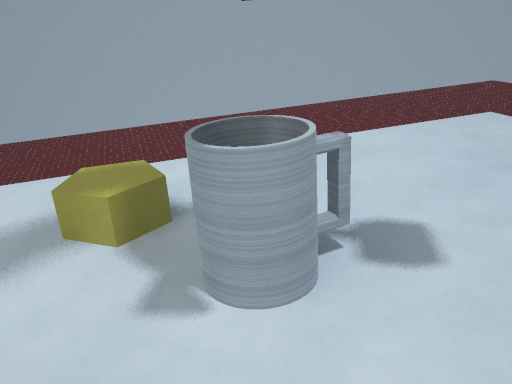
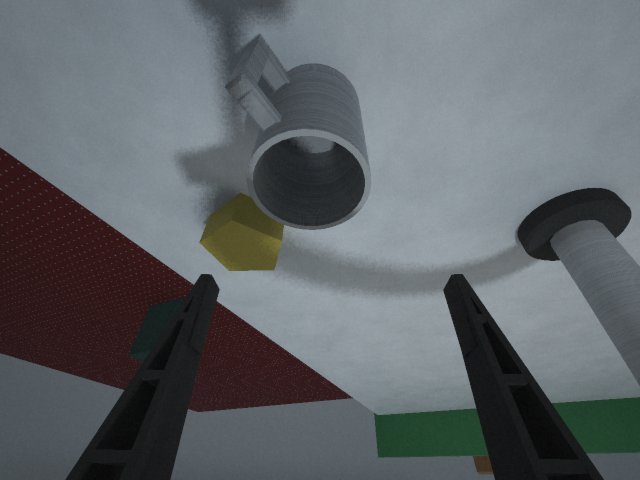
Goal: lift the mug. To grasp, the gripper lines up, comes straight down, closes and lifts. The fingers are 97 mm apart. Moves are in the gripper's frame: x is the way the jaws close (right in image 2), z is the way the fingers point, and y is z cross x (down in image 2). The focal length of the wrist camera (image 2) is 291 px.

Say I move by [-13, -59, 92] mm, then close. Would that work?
No

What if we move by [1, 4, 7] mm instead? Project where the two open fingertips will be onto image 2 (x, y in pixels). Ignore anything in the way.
[224, 272] and [441, 273]

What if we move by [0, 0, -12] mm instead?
[208, 307] and [455, 308]

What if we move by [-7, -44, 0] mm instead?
[152, 204] and [466, 201]

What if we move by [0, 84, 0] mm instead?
[254, 353] and [407, 355]

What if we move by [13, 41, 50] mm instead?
[275, 251] and [427, 251]

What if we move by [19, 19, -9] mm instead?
[264, 322] and [484, 323]

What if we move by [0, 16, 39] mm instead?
[242, 238] and [418, 237]
